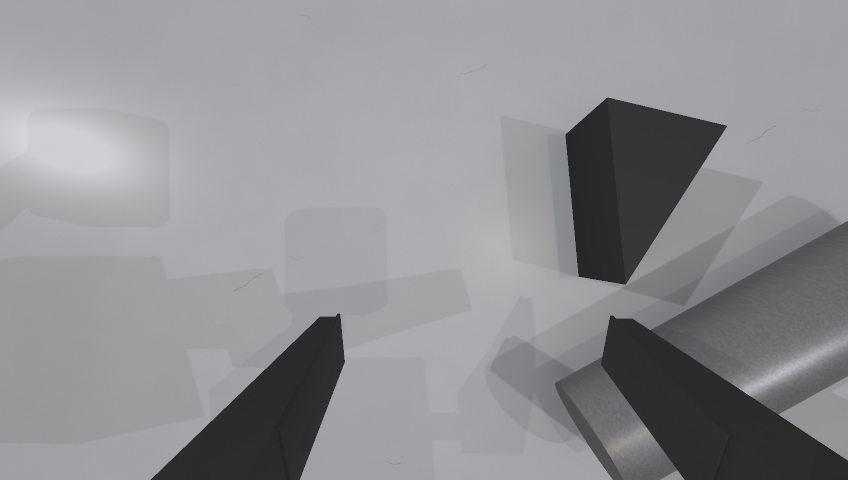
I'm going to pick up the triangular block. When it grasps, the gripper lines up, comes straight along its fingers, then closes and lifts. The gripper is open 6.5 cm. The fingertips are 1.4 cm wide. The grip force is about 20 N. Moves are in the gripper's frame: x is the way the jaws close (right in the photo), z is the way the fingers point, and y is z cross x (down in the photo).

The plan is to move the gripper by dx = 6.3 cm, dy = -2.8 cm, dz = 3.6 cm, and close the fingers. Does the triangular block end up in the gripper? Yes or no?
Yes

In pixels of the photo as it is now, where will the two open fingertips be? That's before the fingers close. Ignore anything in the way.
(558, 200) and (764, 199)

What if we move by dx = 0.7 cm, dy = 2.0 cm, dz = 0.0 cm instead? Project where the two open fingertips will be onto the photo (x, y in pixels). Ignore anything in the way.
(376, 402) and (620, 405)

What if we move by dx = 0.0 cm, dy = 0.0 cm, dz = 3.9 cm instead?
(370, 274) and (550, 275)

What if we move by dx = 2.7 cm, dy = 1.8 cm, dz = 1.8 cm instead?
(447, 354) and (654, 356)

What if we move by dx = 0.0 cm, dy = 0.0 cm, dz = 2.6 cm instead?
(363, 291) and (565, 292)
